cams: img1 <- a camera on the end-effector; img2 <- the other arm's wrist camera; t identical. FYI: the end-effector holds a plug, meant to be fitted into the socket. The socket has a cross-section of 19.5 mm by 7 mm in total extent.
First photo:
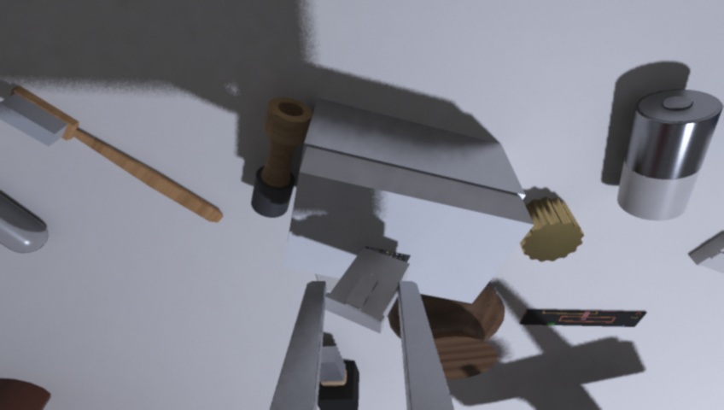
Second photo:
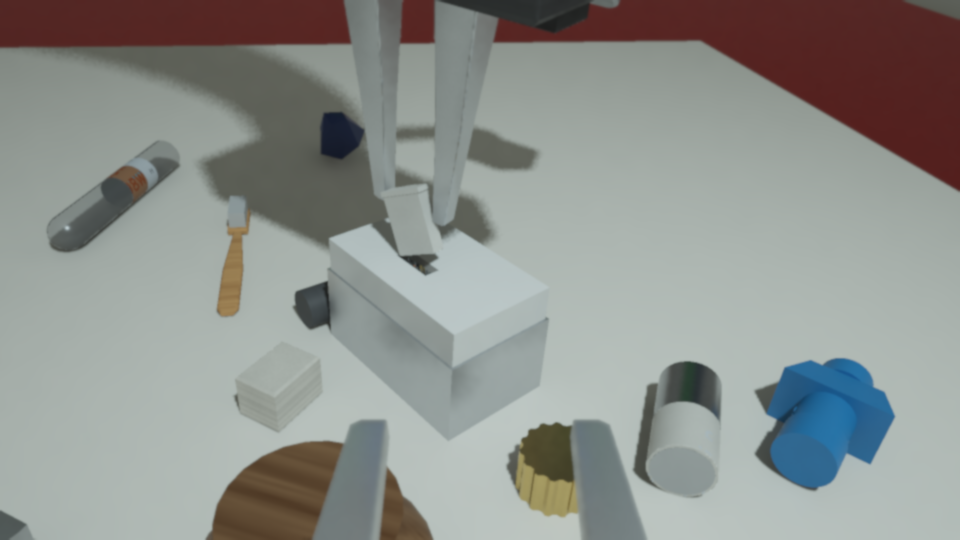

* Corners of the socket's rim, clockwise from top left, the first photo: [362, 245], [410, 255], [405, 266], [358, 257]
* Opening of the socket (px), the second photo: [417, 262]
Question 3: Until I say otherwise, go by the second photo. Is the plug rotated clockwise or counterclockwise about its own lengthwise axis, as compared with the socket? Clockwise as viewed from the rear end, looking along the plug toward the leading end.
Counterclockwise
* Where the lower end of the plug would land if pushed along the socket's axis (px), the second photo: [421, 261]
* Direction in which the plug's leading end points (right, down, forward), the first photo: [0.44, -0.52, 0.73]
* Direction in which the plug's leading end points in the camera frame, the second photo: [0.24, 0.94, 0.26]
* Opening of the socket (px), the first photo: [384, 256]
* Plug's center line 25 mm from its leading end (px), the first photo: [355, 308]
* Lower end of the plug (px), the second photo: [421, 252]
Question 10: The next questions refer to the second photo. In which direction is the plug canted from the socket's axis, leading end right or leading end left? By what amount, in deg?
Right, 16°
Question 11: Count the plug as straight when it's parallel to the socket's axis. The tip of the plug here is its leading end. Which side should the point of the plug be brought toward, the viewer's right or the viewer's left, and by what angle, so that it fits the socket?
The viewer's left, 16°
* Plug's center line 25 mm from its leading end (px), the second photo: [405, 194]
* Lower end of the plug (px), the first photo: [385, 260]
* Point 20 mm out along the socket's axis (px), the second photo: [418, 220]
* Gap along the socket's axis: 4.2 mm
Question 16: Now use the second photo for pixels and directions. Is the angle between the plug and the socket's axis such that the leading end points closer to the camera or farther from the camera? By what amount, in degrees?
Closer, 19°
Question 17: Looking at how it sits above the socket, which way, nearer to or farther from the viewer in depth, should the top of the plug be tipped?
Toward the viewer
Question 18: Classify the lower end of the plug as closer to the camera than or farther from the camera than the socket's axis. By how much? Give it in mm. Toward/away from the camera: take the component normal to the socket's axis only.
Farther, 1.3 mm
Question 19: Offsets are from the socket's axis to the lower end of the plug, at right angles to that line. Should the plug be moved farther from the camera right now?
No
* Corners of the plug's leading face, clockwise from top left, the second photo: [399, 256], [409, 251], [443, 248], [434, 254]
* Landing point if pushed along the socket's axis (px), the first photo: [385, 252]
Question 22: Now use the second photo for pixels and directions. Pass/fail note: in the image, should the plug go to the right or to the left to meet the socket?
To the left
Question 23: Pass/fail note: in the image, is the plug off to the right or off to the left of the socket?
Off to the right
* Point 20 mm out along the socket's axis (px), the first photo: [384, 299]
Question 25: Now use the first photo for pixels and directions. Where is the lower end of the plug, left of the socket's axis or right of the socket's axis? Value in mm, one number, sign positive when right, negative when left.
0.6
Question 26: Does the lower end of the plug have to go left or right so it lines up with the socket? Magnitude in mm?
Left, 0.6 mm
